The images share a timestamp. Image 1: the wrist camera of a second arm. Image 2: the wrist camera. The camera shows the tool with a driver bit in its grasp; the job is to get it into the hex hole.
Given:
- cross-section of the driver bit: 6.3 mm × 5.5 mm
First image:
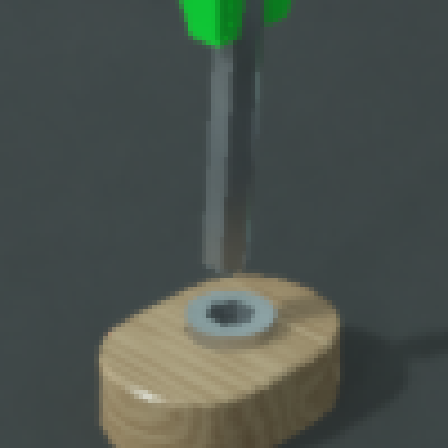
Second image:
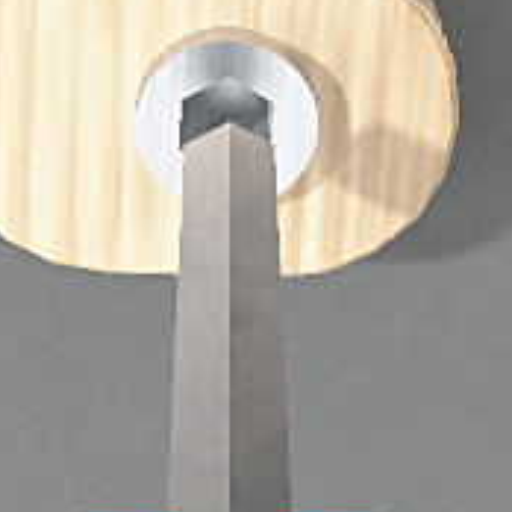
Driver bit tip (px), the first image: (225, 261)
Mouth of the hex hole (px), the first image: (230, 312)
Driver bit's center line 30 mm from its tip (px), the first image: (237, 52)
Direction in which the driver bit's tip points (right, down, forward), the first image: [-0.02, 0.87, 0.49]
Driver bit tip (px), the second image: (229, 164)
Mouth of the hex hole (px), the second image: (226, 126)
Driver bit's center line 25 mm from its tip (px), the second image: (229, 433)
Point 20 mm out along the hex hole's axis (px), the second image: (232, 284)
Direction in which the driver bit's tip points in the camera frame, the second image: [0.00, -0.34, 0.94]
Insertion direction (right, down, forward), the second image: [-0.02, -0.28, 0.96]
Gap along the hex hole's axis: 7.3 mm
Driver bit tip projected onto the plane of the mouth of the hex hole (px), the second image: (227, 113)
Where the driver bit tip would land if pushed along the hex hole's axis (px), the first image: (225, 310)
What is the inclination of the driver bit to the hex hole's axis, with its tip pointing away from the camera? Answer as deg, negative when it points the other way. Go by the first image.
3
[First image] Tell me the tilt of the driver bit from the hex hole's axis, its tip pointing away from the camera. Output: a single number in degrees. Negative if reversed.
3
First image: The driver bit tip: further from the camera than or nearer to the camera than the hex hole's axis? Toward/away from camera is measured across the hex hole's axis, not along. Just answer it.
Further
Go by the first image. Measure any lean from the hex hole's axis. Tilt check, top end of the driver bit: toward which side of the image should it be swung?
Left
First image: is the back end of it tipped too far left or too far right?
right
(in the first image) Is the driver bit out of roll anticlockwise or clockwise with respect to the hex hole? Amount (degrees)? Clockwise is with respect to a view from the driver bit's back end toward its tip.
Anticlockwise, 3 deg
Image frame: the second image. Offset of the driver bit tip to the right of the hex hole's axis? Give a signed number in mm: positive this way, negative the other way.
0.1
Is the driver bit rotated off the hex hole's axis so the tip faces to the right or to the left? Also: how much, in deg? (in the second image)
Right, 1 deg
